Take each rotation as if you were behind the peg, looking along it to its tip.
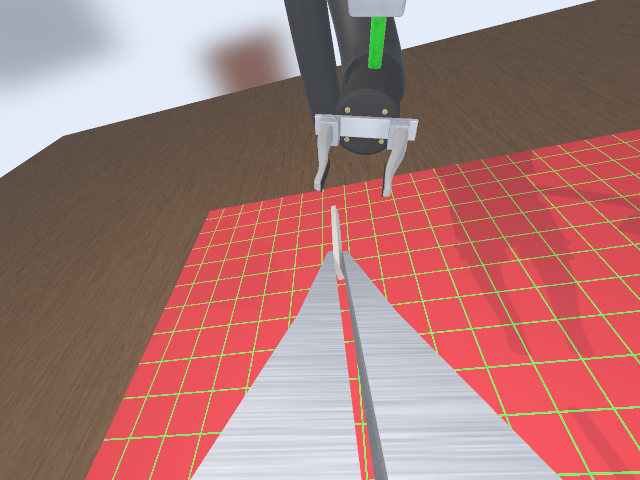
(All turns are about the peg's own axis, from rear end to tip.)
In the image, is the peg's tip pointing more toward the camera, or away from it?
away
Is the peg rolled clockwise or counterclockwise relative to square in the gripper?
counterclockwise
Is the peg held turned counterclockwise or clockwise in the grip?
counterclockwise
